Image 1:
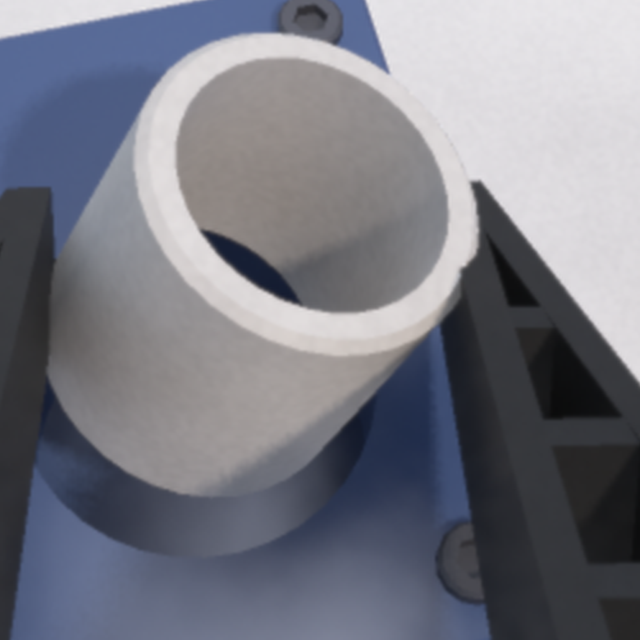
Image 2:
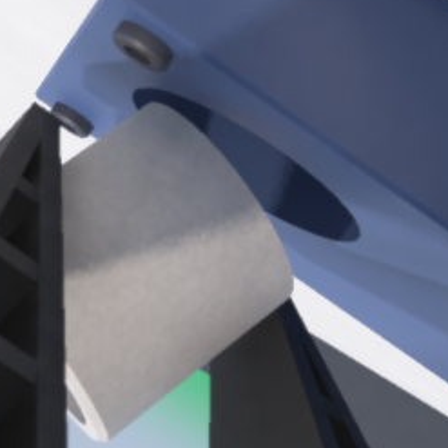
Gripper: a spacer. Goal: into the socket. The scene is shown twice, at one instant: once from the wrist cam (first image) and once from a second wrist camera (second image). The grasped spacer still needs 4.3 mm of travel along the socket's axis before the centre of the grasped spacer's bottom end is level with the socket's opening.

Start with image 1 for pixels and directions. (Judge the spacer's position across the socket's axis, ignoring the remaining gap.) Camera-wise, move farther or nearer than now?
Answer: Nearer
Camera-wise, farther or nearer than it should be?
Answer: Farther
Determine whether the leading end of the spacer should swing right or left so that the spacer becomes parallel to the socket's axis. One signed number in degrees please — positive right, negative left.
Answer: +20
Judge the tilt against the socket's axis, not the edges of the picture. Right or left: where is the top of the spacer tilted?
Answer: right
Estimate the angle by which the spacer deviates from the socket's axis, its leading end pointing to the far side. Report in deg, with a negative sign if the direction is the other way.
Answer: -2
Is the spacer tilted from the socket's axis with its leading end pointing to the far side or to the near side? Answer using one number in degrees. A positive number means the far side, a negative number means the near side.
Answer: -2
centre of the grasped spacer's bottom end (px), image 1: (197, 340)
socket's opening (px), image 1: (198, 378)
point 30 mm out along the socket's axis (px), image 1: (186, 179)
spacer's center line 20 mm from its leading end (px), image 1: (298, 202)
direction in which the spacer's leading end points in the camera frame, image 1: [-0.37, 0.59, 0.72]
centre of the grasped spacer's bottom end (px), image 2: (215, 201)
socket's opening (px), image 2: (243, 166)
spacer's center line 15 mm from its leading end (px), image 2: (94, 291)
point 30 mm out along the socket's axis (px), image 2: (74, 431)
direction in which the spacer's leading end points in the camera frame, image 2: [0.78, -0.54, 0.31]
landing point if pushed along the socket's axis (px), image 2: (238, 166)
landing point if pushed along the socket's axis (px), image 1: (198, 364)
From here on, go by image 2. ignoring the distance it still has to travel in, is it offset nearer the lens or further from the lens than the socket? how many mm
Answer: further from the lens, 1.0 mm
